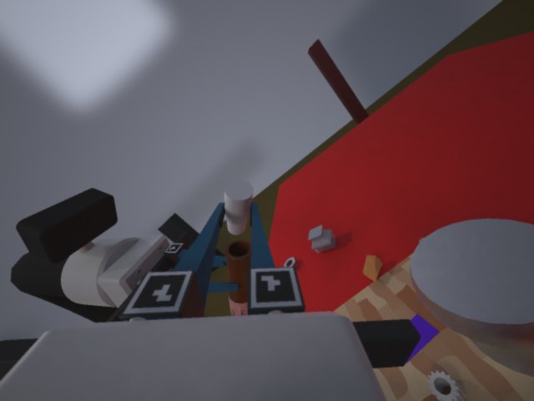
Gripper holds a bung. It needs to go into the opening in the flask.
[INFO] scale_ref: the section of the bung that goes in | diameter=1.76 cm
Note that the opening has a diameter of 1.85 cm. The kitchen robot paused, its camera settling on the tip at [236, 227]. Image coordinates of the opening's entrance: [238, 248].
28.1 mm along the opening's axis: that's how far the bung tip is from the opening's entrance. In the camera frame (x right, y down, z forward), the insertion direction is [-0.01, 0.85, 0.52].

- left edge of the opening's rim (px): [228, 250]
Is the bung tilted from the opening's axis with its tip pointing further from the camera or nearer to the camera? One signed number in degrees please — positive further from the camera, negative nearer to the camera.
18.2
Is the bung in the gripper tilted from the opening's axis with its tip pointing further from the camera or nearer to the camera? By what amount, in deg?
18.2° further
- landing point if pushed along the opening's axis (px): [238, 252]
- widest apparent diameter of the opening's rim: 21 px
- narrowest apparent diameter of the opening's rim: 15 px
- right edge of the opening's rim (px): [249, 247]
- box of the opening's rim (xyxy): [228, 241, 249, 256]
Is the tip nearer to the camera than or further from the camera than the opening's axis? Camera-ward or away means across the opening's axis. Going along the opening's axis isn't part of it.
nearer
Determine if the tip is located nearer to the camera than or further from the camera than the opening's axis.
nearer
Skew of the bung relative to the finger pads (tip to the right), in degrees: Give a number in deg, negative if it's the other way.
-6.8
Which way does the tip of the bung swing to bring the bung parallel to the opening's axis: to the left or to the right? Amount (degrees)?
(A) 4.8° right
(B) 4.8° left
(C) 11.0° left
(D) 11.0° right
A
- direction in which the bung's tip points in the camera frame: [-0.15, 0.65, 0.74]
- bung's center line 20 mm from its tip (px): [237, 212]
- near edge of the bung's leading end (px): [236, 234]
